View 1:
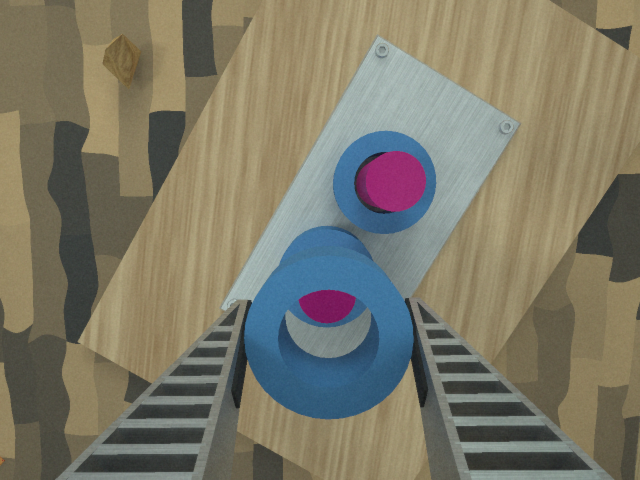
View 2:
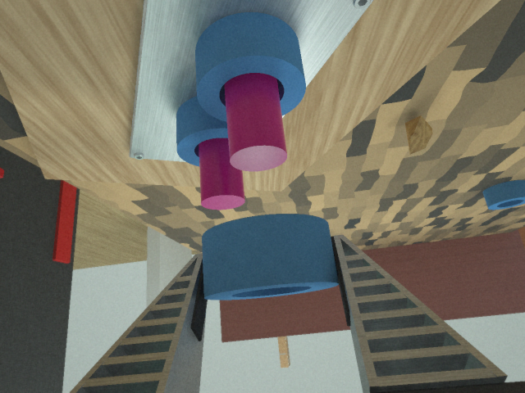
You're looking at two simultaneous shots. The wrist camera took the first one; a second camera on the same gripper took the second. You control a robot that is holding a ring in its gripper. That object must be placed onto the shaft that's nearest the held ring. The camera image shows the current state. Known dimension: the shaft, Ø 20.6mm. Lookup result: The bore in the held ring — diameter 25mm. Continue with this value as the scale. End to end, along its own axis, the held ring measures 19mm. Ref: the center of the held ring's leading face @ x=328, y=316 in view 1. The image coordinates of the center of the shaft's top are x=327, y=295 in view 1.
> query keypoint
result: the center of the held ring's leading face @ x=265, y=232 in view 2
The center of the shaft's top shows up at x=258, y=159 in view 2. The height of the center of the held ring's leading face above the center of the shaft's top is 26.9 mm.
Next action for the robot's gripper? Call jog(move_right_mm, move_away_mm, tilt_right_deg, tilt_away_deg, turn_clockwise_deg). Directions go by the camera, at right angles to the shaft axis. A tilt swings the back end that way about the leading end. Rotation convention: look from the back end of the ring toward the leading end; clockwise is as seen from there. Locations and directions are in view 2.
jog(0.3, -0.2, 0, 0, 0)

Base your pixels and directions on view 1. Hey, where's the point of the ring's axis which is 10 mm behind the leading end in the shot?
x=328, y=327

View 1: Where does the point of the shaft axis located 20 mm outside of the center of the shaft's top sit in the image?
x=327, y=310

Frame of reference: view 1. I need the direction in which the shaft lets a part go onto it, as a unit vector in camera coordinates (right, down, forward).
[0.01, -0.11, 0.99]

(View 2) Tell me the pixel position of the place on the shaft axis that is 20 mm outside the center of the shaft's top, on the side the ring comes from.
x=264, y=212

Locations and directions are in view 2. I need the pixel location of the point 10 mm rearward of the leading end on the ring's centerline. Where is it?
x=268, y=262

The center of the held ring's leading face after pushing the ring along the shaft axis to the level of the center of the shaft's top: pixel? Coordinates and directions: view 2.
x=257, y=159

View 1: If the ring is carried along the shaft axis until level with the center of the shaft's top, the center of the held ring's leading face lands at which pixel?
x=327, y=294

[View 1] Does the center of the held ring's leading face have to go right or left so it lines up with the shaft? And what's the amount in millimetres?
0.3 mm left

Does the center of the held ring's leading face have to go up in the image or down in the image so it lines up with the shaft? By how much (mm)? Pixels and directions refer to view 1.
0.2 mm down

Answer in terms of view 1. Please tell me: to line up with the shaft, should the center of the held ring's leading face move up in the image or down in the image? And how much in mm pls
0.2 mm down
